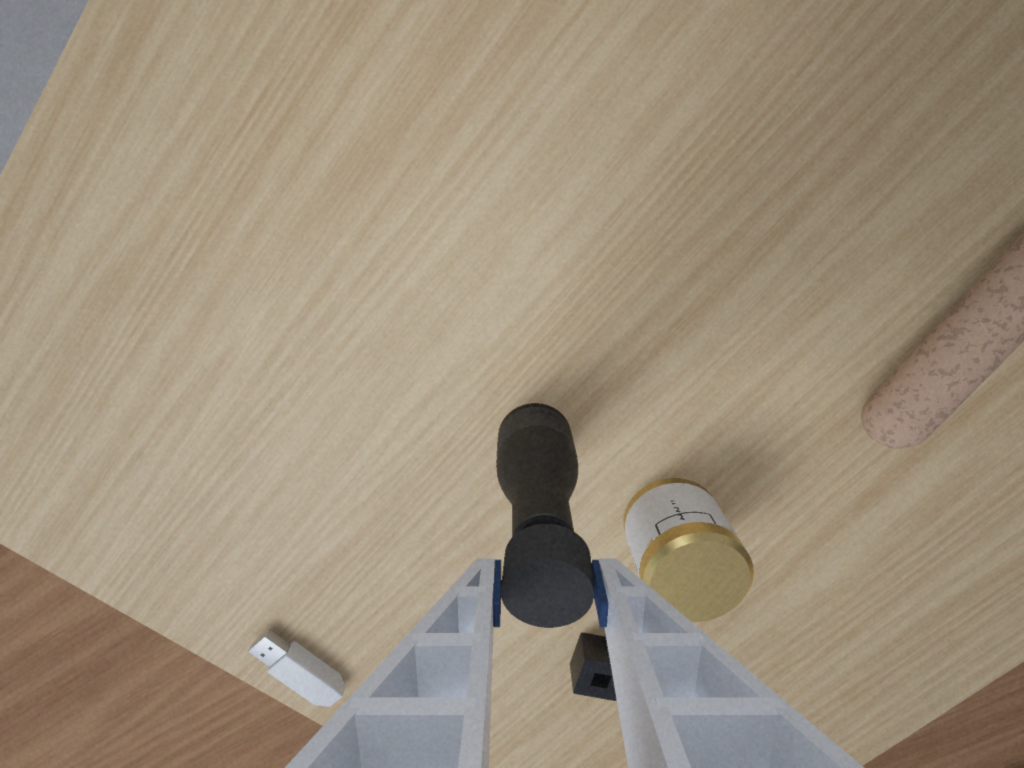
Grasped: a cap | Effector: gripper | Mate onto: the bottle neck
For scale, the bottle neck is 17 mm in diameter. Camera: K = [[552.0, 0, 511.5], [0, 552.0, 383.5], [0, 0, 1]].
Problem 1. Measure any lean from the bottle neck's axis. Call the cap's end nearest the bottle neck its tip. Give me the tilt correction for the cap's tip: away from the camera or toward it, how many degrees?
Away from the camera, 5°
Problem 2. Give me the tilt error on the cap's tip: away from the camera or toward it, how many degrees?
Toward the camera, 5°
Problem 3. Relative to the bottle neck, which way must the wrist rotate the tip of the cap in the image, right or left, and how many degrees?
Left, 4 degrees
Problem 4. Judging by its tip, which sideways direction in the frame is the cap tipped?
Right
